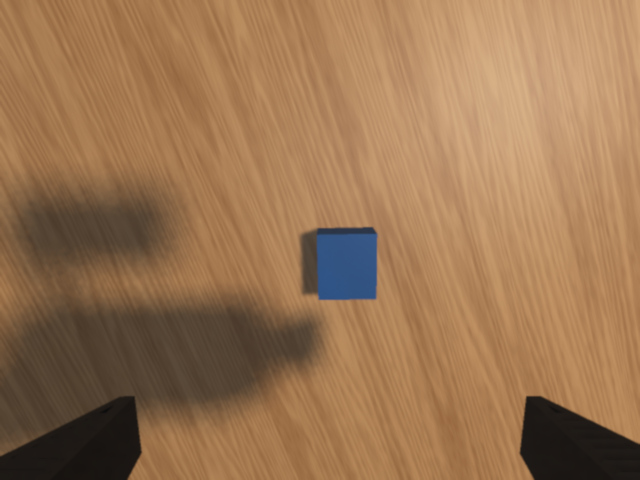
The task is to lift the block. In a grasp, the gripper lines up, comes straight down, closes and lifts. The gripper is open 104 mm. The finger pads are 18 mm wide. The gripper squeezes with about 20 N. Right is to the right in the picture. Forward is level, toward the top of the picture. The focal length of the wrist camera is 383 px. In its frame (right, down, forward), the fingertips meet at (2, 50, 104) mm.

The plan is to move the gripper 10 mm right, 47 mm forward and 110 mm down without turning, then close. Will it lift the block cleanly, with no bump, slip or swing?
No
